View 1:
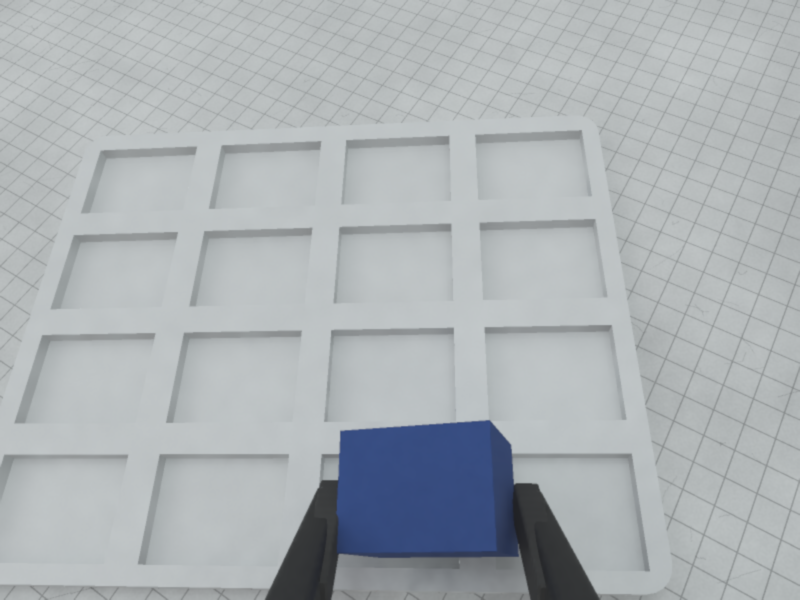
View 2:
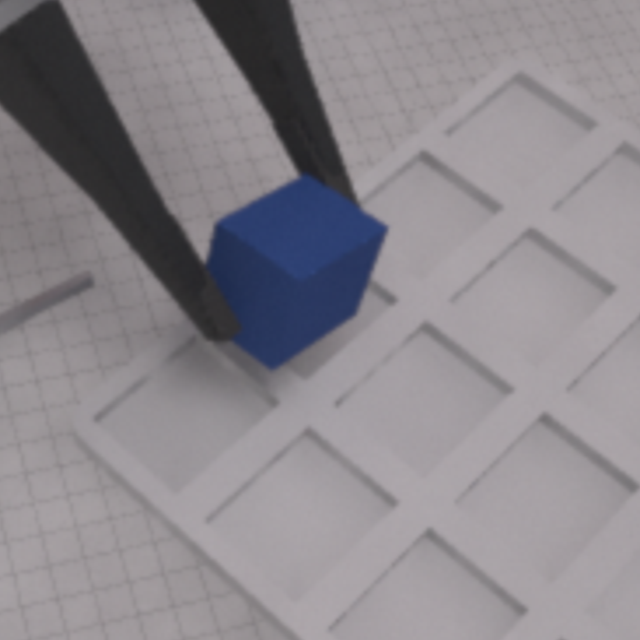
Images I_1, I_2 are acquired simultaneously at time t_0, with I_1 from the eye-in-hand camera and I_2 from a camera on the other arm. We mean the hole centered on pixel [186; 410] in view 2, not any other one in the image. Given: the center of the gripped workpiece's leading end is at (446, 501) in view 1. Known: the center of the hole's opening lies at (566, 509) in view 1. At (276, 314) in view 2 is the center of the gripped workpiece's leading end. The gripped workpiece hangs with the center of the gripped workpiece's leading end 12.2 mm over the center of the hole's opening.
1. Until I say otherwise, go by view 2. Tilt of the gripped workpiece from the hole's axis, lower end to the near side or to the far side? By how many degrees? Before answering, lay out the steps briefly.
If it were straight, the gripped workpiece would be seen about 37° from end-on
It's seen about 51° from end-on
Its back end leans 51 - 37 = 14° to the far side, so its lower end points to the near side
Answer: Near side, 14°

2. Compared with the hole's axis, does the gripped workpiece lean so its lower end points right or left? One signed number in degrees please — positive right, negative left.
-4

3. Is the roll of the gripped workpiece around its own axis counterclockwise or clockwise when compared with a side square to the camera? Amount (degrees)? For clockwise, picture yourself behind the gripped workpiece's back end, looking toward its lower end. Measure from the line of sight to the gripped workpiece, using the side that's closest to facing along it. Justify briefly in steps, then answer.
Across its lower end, its midline runs from (237, 286) to (315, 343)
Square to the camera, that would run from (226, 299) to (325, 329)
So it's rolled about 29° clockwise
Answer: Clockwise, 29°

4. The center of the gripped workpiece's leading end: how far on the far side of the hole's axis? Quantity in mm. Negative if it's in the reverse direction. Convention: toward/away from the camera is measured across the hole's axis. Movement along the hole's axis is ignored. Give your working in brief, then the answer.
View 2: lower end at (276, 314), hole at (186, 410)
View 1: lower end at (446, 501), hole at (566, 509)
Let g be the gap along the axis, d the offset away from view 2's camera, and s the offset to the right in view 2
s ≈ 19.6 mm
In view 2 it looks 29.9 mm out along the axis: 0.53 g + 0.84 d - 0.04 s = 29.9
In view 1 it looks -20.3 mm out along the axis: 0.24 g - 0.95 d + 0.21 s = -20.3
Solving: g = 12.3 mm, d = 28.8 mm
Answer: +28.8

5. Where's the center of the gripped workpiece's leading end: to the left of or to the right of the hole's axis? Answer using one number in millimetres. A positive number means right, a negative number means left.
+19.6
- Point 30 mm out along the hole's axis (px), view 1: (584, 487)
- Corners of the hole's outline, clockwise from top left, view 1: (490, 453), (631, 453), (650, 571), (496, 569)
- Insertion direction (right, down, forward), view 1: [0.08, 0.47, 0.88]
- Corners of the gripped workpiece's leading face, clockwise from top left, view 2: (192, 312), (279, 261), (356, 315), (272, 372)
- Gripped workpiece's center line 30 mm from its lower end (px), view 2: (302, 228)
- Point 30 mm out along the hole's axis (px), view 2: (195, 348)
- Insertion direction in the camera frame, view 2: [-0.06, 0.50, 0.86]
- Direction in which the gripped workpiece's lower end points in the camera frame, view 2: [-0.17, 0.67, 0.72]
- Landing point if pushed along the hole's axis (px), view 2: (270, 339)
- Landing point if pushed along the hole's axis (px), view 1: (446, 509)

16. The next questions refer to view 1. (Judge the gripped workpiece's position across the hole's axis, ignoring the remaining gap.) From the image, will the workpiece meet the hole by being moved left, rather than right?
No

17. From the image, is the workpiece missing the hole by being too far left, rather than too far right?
Yes
